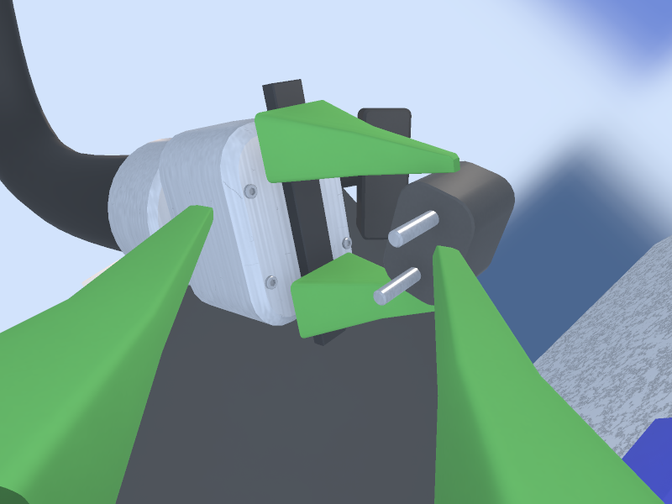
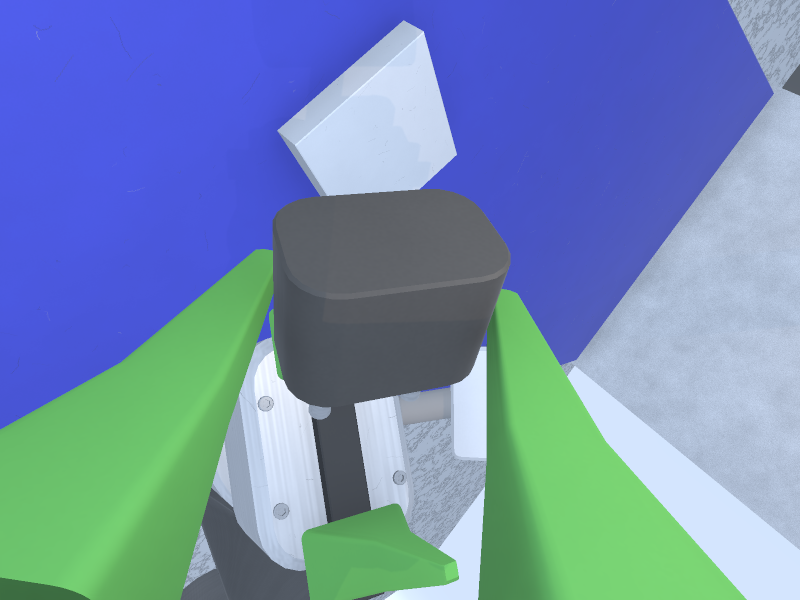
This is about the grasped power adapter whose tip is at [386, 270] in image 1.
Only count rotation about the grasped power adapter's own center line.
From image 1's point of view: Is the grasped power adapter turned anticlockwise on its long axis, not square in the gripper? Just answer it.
No
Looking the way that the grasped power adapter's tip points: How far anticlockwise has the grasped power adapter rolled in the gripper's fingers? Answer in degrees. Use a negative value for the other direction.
+24
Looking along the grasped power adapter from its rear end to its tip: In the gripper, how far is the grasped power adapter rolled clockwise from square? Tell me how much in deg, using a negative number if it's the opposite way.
-24
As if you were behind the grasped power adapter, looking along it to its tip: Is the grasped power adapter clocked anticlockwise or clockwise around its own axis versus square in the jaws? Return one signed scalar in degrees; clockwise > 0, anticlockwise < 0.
-24
